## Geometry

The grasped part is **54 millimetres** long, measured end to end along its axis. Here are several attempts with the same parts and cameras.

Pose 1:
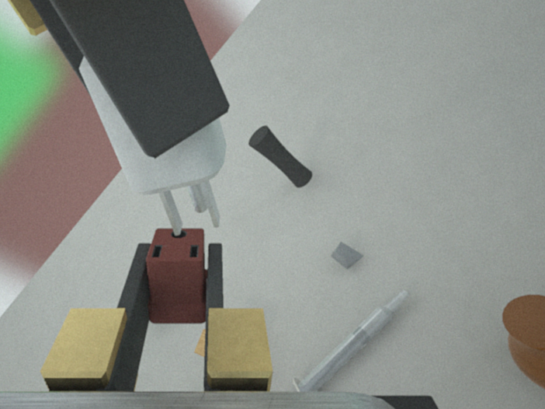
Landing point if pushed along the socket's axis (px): (200, 248)
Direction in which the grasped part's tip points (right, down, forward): [0.27, 0.86, 0.44]

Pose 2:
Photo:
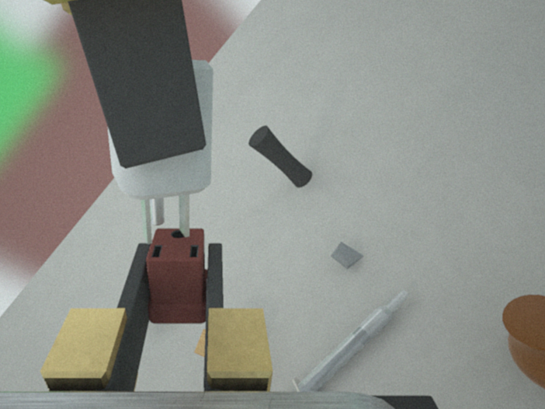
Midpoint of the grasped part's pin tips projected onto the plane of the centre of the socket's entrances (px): (163, 242)
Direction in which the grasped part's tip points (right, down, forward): [-0.03, 0.92, 0.40]

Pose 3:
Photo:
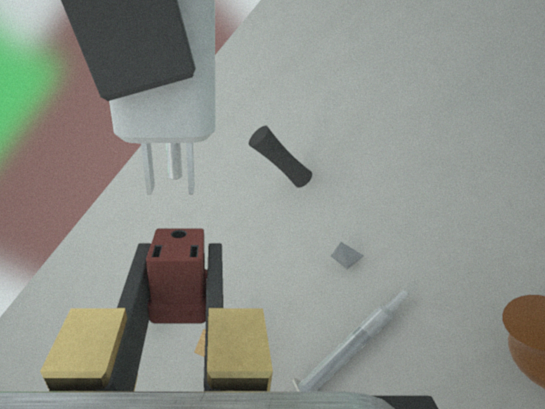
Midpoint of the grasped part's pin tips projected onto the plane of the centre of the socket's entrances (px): (177, 242)
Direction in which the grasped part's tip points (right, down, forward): [0.01, 0.89, 0.46]

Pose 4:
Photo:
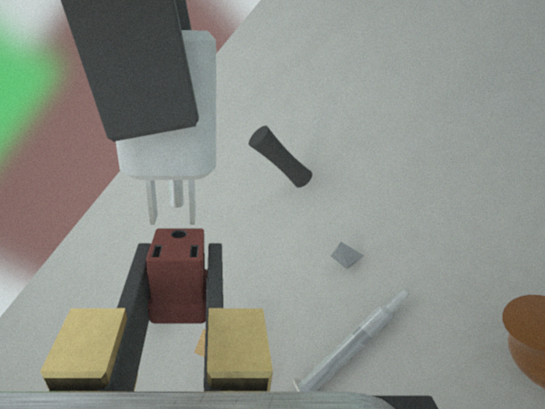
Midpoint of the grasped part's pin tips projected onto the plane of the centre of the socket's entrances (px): (177, 242)
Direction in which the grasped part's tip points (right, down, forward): [0.00, 0.89, 0.46]

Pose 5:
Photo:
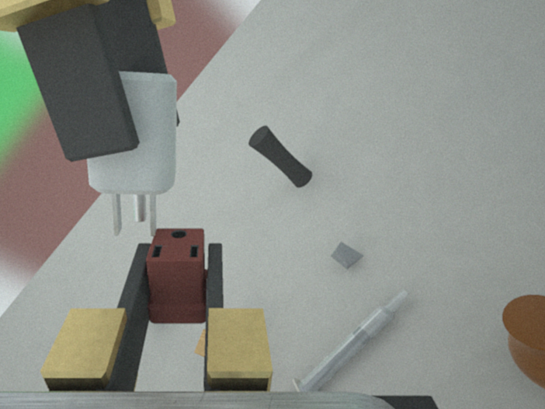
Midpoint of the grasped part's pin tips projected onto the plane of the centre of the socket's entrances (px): (138, 228)
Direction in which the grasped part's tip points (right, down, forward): [-0.05, 0.93, 0.36]

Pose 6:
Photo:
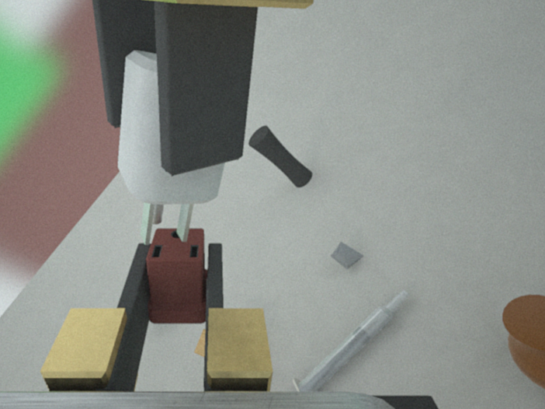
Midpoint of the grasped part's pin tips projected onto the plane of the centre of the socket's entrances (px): (160, 243)
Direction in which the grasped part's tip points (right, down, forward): [-0.20, 0.88, 0.44]

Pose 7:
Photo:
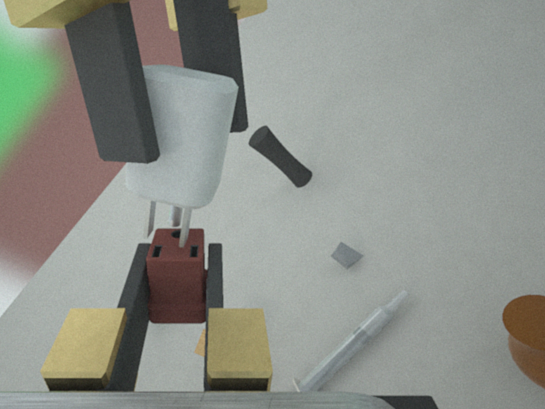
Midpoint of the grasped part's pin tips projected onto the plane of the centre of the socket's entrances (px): (170, 237)
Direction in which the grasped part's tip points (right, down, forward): [-0.17, 0.88, 0.43]

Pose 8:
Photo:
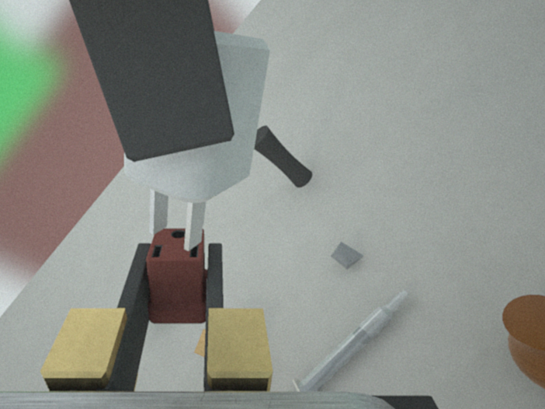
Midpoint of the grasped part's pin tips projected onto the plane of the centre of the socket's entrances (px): (187, 263)
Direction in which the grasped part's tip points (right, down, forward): [-0.11, 0.89, 0.45]
